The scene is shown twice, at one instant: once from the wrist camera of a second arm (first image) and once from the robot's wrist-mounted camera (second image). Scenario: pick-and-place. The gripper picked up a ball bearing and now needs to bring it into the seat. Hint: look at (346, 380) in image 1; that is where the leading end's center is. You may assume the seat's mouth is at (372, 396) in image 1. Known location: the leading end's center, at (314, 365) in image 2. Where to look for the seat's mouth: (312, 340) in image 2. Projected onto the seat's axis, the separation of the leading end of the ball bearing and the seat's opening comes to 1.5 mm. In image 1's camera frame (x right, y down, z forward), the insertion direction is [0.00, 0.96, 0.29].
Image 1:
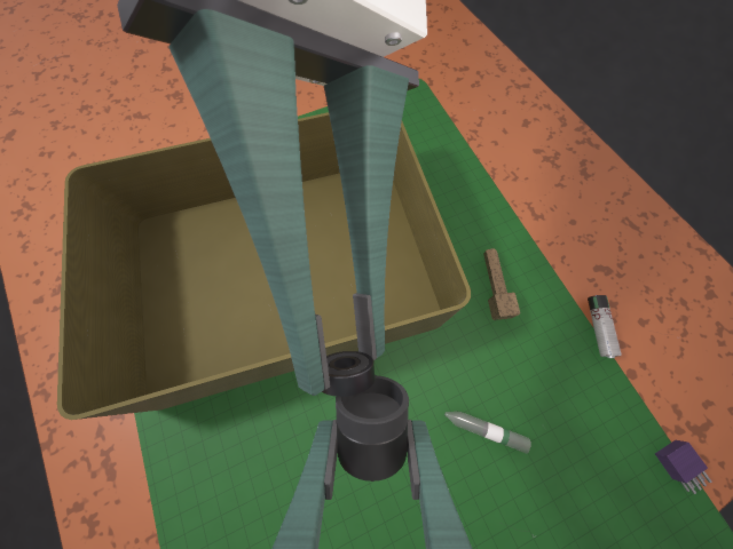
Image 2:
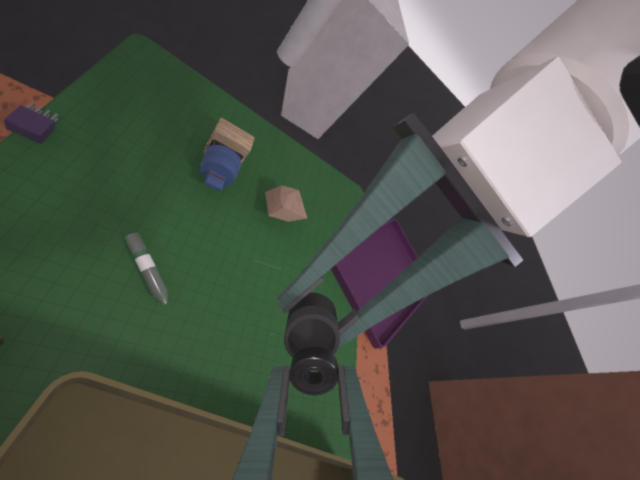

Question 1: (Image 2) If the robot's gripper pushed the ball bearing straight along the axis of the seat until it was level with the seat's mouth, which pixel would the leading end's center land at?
(314, 363)

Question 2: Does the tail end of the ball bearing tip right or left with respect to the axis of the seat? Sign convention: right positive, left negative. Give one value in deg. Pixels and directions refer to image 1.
-3

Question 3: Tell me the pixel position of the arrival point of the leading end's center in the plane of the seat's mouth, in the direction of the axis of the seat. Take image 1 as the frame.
(346, 383)

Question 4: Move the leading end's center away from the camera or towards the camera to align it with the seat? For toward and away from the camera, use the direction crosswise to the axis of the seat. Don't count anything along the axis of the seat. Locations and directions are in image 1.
towards

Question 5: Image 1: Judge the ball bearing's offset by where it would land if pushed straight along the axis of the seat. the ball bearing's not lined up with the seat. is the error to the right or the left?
to the left

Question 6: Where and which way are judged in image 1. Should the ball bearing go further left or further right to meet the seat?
right

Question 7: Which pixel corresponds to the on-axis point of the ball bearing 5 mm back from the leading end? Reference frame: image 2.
(313, 374)

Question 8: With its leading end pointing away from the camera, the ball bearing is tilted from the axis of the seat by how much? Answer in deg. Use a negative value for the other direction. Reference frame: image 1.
-7

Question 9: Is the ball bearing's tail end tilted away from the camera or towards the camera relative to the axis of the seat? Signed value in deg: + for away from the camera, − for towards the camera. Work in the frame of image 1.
7

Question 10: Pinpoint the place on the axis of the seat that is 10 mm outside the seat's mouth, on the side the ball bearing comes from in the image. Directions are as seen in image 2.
(311, 354)

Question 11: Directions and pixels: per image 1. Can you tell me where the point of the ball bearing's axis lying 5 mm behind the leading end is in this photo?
(345, 367)

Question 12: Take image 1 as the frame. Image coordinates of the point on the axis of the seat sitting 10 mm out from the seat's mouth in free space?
(372, 371)
